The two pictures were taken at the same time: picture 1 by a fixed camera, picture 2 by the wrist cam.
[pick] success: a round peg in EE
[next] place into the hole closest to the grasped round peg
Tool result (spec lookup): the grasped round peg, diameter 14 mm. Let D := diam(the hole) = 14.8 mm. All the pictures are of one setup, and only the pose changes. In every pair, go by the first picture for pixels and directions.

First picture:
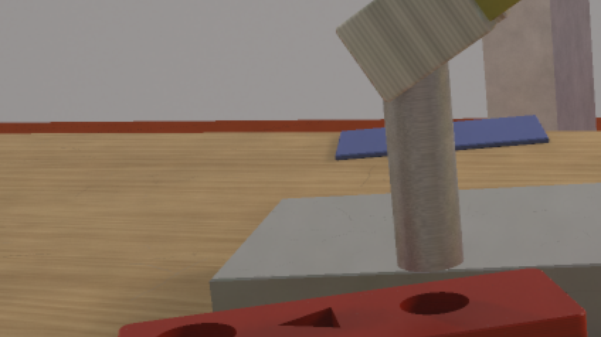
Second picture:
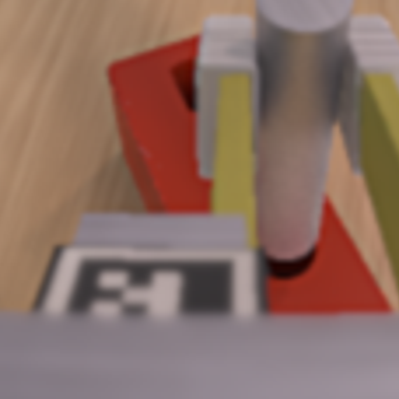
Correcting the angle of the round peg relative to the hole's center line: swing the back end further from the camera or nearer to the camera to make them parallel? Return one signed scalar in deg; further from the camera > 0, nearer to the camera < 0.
0.0
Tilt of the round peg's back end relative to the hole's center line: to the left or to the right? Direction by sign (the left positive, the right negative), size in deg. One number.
0.0
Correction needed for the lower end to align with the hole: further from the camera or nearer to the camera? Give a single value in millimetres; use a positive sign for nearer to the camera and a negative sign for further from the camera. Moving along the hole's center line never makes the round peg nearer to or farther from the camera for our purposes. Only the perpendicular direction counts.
0

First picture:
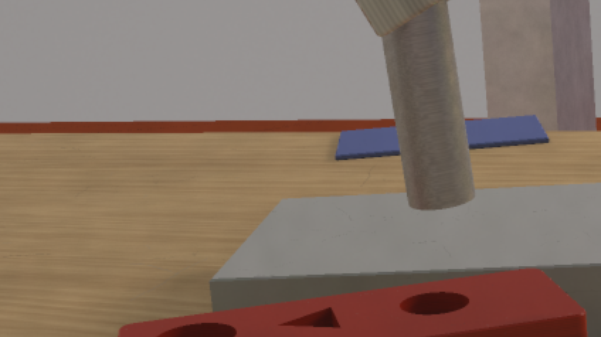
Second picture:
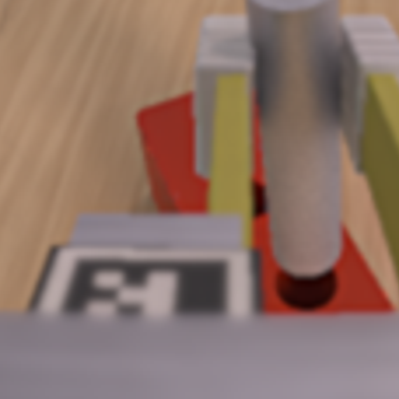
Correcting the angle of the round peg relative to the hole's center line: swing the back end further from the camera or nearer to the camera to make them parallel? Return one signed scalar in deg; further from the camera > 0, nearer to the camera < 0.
2.4
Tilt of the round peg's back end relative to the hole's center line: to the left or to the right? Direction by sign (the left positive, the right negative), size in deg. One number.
4.0
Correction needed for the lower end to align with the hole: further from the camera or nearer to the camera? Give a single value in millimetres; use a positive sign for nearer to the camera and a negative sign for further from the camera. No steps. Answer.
-2

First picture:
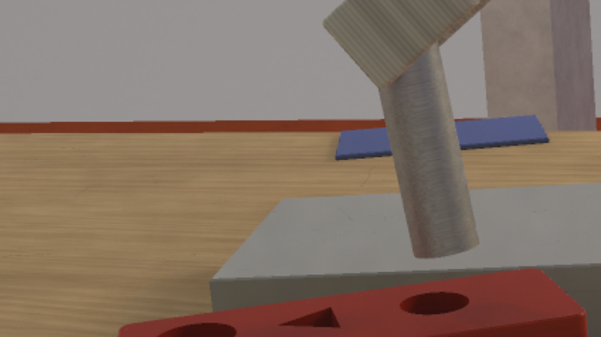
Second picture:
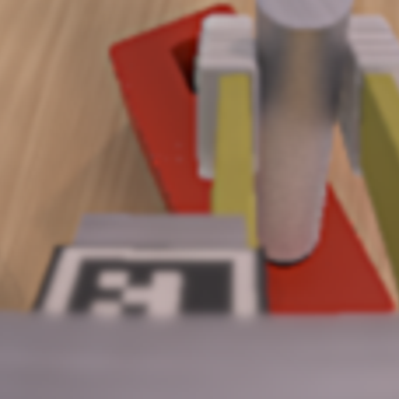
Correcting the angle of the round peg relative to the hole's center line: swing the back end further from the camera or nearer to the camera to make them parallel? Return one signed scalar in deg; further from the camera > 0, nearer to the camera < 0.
-3.9
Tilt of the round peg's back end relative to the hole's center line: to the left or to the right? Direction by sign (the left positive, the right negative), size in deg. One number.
7.1
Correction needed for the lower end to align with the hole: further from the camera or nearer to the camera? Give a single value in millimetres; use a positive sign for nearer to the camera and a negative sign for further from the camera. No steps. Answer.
-1

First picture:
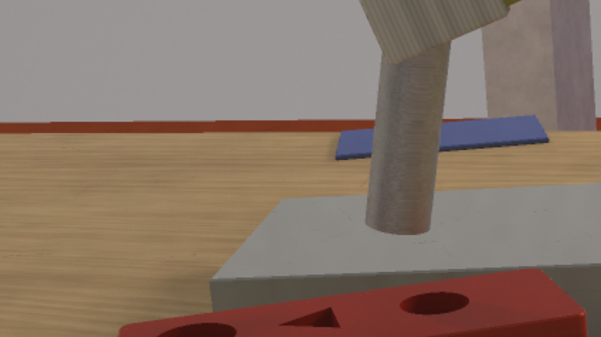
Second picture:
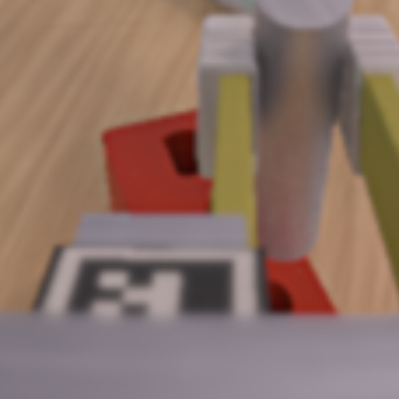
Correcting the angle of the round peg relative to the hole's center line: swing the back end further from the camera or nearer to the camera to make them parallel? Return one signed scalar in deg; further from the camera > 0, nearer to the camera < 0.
2.9
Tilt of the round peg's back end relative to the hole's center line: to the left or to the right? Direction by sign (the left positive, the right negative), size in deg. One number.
-10.6
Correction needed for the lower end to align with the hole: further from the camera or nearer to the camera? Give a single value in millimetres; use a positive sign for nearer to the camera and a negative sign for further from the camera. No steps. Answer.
6

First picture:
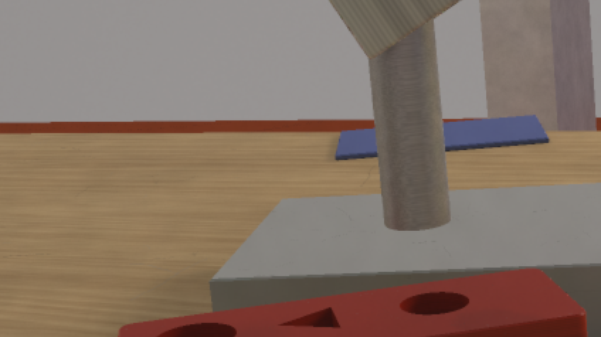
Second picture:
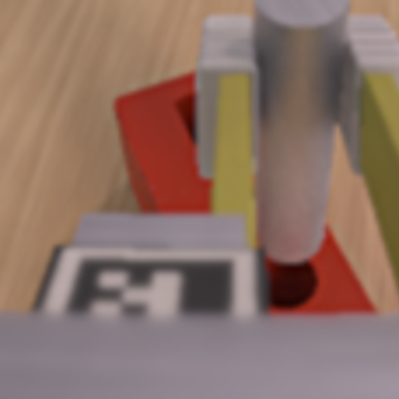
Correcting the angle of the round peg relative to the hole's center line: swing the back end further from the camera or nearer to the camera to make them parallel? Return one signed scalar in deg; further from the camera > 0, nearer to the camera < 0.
0.6
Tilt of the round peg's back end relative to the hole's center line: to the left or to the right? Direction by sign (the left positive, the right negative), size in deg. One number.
0.4
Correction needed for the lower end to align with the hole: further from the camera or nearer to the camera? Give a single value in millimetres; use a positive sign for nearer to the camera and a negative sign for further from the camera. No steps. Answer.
1

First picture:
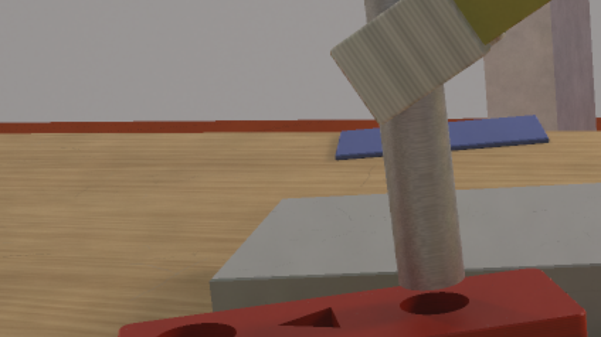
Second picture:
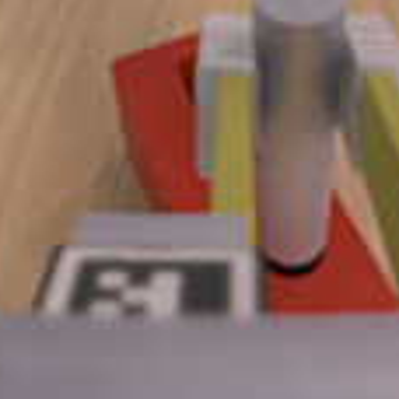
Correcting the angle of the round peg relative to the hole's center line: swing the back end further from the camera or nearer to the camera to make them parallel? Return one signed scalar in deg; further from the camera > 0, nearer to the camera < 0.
1.4
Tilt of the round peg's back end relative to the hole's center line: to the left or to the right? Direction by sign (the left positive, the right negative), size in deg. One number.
1.8
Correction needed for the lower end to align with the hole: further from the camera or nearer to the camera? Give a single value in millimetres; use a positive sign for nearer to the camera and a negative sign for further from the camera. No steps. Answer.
0
